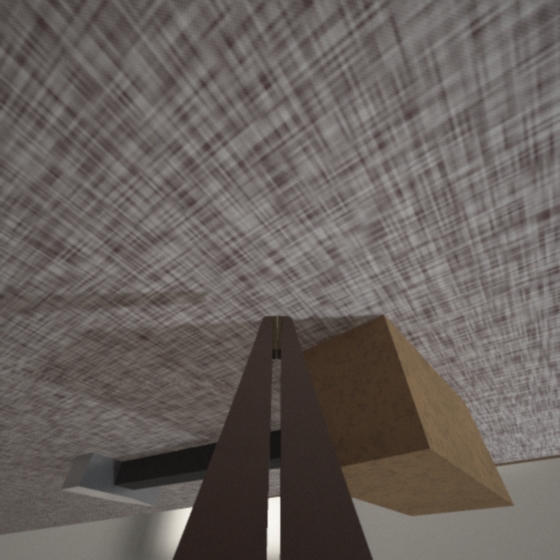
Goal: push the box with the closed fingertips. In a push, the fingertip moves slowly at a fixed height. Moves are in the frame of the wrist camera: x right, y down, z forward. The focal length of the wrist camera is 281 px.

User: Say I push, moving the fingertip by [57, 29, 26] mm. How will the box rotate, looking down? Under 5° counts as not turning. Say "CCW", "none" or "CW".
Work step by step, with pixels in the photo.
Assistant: The push goes from [277, 320] to [395, 371].
In the photo, it goes mostly right.
The center of mass is at [399, 431]. Projected to the push's height, it's at [392, 407].
The push's line passes above the center of mass.
Pushing right, above the center of mass, turns it clockwise.
Answer: CW

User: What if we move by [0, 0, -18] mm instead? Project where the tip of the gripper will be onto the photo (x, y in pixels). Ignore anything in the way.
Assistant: [276, 328]

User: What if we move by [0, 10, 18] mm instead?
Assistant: [277, 337]
